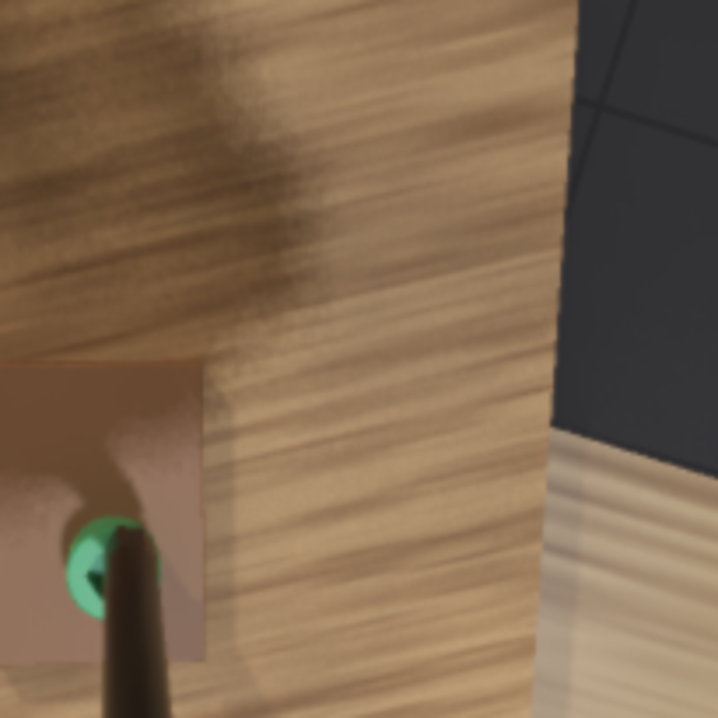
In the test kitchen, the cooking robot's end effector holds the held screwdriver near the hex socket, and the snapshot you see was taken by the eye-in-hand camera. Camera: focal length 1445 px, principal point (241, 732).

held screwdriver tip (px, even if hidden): (129, 547)
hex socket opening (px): (113, 576)
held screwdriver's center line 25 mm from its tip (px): (132, 611)
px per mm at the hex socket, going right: 7.3
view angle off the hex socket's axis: 13 deg
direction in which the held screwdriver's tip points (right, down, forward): [-0.08, -0.42, 0.90]

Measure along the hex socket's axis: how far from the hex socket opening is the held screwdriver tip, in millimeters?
Hard to tell when looking along the axis: probably 0 to 14 mm. A look from the side would help.
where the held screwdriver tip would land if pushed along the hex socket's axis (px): (129, 544)

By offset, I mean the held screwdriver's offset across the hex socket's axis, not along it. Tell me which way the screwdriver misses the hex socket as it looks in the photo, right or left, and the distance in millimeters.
Right, 2.3 millimeters

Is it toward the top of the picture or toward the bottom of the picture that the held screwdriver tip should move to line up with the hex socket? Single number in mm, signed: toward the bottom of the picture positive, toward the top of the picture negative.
4.4

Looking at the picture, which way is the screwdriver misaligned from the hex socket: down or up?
Up

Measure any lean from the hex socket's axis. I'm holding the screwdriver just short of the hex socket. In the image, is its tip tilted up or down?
Up

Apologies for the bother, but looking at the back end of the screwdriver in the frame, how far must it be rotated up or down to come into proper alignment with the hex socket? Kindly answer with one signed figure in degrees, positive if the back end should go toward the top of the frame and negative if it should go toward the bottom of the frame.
+6°
